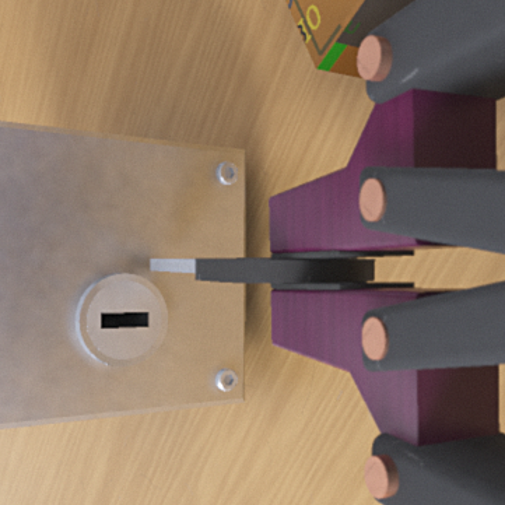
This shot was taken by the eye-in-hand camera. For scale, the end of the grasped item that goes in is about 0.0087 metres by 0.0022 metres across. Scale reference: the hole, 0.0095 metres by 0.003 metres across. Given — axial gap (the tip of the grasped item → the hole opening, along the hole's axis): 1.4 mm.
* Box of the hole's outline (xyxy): [100, 311, 149, 329]
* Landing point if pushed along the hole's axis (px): (162, 264)
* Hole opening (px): (125, 320)
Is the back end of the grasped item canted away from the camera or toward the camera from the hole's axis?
Toward
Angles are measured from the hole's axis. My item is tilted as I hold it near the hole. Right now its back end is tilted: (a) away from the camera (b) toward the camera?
b
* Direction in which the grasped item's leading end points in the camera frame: [-0.60, -0.05, 0.80]
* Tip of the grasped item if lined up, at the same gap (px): (128, 320)
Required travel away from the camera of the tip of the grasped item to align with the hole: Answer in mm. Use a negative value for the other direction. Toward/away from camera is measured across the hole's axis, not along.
-7
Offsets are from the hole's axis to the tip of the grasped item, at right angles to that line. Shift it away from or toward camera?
Toward
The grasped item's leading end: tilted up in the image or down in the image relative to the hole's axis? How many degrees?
Up, 1 degree
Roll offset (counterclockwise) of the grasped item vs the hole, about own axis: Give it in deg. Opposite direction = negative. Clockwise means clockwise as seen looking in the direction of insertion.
+1
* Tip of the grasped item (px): (165, 264)
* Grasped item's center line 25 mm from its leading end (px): (227, 266)
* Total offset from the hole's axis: 13 mm
